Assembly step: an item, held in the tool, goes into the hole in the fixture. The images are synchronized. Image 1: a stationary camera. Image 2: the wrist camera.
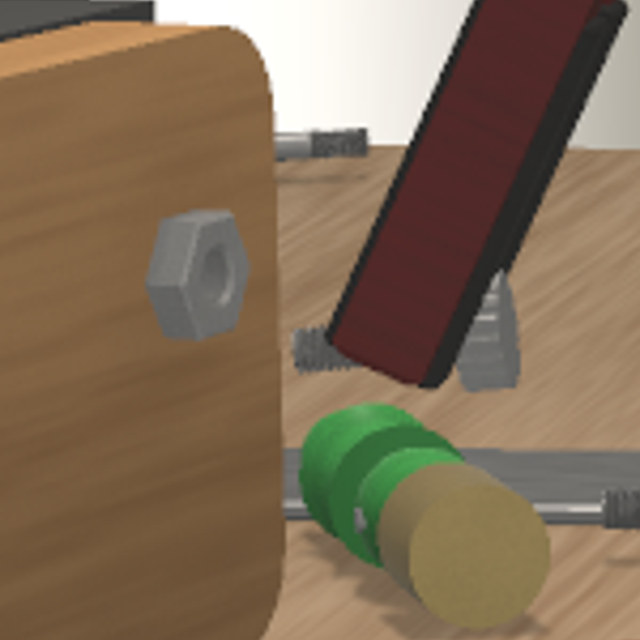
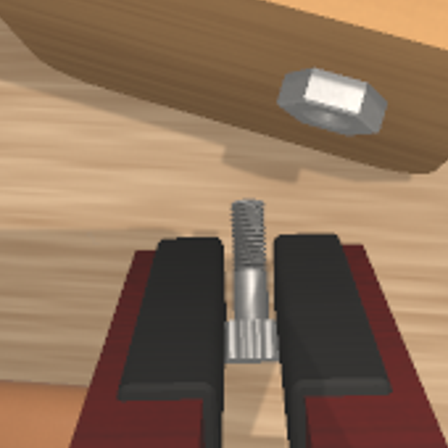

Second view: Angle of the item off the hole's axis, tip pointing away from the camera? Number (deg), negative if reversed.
+8

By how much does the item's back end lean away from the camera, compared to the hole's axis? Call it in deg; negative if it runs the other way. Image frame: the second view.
-8

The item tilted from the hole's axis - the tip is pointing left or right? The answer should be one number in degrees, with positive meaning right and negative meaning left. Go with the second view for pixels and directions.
-19

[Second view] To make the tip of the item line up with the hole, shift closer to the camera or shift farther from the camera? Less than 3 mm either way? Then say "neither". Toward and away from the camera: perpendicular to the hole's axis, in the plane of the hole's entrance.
Closer

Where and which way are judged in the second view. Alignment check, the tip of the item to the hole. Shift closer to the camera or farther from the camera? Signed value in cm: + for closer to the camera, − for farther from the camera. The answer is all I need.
+0.60
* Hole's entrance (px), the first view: (218, 276)
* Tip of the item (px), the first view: (297, 351)
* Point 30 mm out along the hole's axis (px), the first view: (470, 295)
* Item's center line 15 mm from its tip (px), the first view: (439, 336)
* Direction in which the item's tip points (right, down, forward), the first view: [-0.95, 0.11, 0.30]
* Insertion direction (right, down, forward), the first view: [-0.81, -0.05, 0.58]
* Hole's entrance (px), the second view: (326, 119)
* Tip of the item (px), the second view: (247, 203)
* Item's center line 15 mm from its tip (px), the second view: (251, 308)
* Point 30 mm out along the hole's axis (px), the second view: (263, 330)
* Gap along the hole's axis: 1.36 cm
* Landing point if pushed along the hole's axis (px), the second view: (274, 114)
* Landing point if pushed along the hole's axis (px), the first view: (183, 342)
